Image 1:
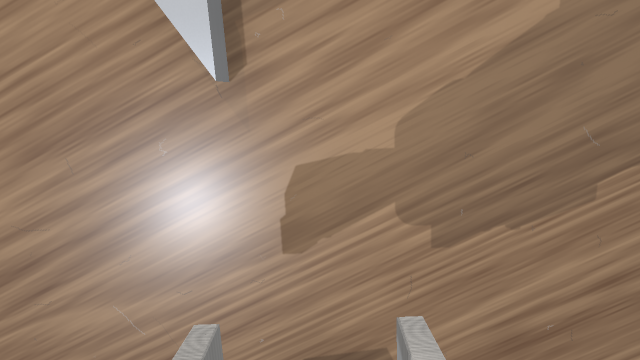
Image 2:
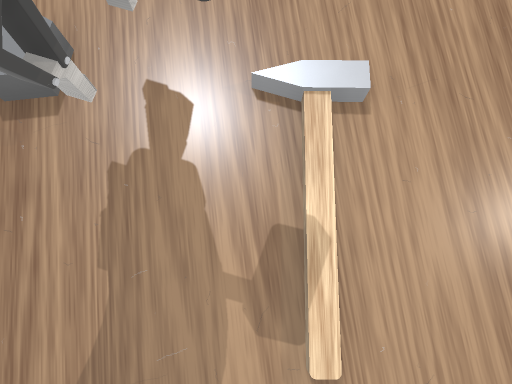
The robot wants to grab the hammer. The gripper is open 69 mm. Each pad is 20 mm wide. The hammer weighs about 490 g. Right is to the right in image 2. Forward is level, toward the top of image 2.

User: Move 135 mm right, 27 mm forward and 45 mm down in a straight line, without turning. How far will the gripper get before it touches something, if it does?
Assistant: All the way
